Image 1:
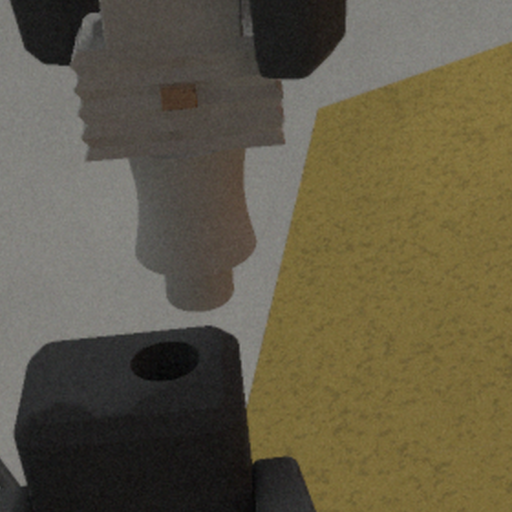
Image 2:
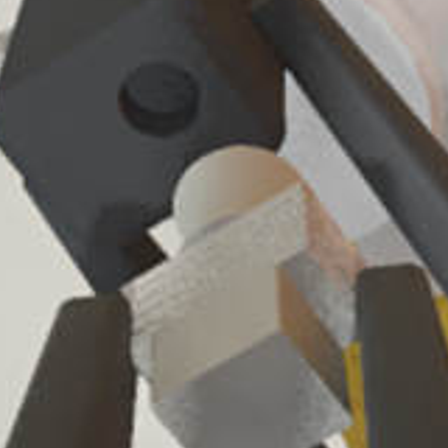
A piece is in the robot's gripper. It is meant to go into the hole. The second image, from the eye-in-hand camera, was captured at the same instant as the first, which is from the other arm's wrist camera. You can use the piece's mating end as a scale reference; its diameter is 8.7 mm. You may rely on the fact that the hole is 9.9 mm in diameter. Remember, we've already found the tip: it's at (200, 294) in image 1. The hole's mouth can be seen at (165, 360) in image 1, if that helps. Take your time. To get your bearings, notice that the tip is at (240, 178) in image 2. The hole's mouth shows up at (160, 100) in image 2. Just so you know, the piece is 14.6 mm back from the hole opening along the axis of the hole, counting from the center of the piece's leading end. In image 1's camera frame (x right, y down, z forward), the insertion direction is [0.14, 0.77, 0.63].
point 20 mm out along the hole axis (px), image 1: (144, 233)
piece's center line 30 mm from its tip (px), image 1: (178, 62)
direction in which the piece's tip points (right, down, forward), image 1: [0.10, 0.76, 0.64]
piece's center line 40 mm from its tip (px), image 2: (249, 375)
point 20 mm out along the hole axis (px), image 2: (150, 179)
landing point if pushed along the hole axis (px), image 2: (242, 121)
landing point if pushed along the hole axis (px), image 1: (212, 387)
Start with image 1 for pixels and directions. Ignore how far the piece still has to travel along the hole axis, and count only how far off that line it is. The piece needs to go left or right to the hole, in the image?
Left
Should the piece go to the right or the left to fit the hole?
It should go to the left.
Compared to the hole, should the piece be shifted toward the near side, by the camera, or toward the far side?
Toward the far side, 8.2 mm.
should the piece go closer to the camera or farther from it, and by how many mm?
farther from the camera, 8.2 mm
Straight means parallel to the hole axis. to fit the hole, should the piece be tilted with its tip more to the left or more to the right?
right
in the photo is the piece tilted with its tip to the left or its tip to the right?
left
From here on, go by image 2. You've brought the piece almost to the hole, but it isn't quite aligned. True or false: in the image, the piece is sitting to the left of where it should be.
False
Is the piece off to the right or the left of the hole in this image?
The right
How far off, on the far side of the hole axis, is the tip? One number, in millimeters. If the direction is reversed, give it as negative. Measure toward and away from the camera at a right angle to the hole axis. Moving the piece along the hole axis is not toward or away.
+1.8
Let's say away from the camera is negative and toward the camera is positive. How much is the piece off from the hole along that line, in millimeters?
-1.8 mm
